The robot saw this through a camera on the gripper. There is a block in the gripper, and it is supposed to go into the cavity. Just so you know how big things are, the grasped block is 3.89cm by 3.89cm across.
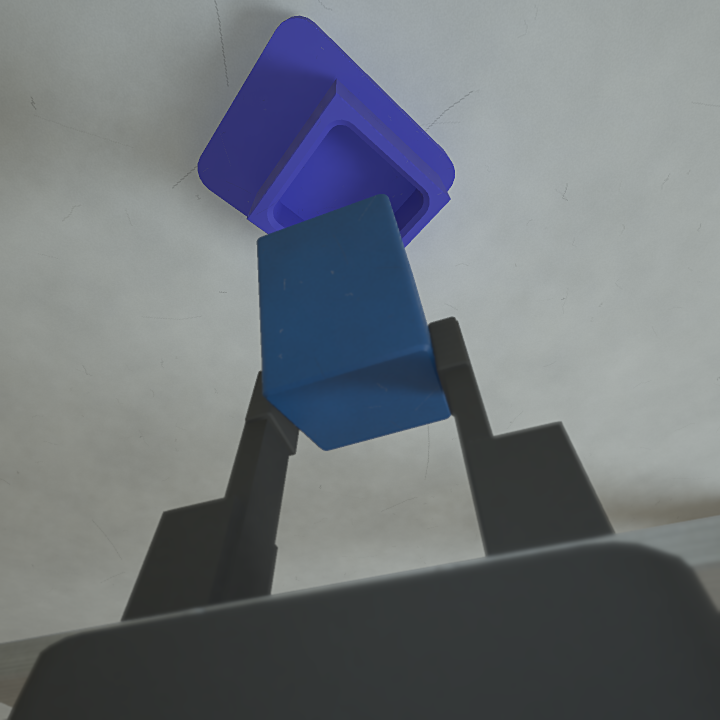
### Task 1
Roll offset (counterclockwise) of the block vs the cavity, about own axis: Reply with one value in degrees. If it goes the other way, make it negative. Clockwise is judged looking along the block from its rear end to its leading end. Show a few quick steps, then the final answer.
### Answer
Across its leading end, its midline runs from (286, 280) to (399, 241)
Matched to the cavity, that would run from (305, 295) to (382, 221)
So it's rolled about 31° clockwise
Answer: -31

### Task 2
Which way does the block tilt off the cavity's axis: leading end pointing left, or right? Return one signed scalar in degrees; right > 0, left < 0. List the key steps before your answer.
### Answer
Leading end at (341, 261)
50 mm back along its center line: (366, 403)
If it were straight, that would be at (341, 363)
The difference has a component of 24.9 px right
At about 4.23 px/mm, that's 24.9 / 4.23 = 5.9 mm
Its rear end leans asin(5.9 / 50) = 7° that way, so its leading end points left
Answer: -7

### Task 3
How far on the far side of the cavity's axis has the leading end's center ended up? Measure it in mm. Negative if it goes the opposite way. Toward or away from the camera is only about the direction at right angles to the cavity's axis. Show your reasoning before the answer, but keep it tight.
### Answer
Leading end at (341, 261), cavity at (348, 209)
Gap along the axis ≈ 45.6 mm
Pushed straight in, it lands at (341, 206)
Its miss has a component of 3.1 px to the near side
Scale that way ≈ 2.58 px/mm
Offset = 3.1 / 2.58 = 1.2 mm
Answer: -1.2

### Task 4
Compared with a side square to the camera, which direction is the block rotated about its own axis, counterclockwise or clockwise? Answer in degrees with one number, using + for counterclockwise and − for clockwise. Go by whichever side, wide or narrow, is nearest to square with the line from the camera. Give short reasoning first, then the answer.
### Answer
Across its leading end, its midline runs from (286, 280) to (399, 241)
Square to the camera, that would run from (281, 271) to (400, 250)
So it's rolled about 12° counterclockwise
Answer: +12

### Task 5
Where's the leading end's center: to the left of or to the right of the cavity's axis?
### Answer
Left

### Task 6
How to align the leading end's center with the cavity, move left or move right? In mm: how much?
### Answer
2.6 mm right

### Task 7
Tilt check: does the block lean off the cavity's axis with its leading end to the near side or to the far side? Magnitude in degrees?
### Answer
18 degrees to the near side

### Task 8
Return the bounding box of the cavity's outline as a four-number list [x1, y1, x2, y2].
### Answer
[267, 119, 430, 281]

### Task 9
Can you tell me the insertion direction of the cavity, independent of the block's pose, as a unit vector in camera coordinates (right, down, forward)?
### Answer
[-0.03, -0.63, 0.78]
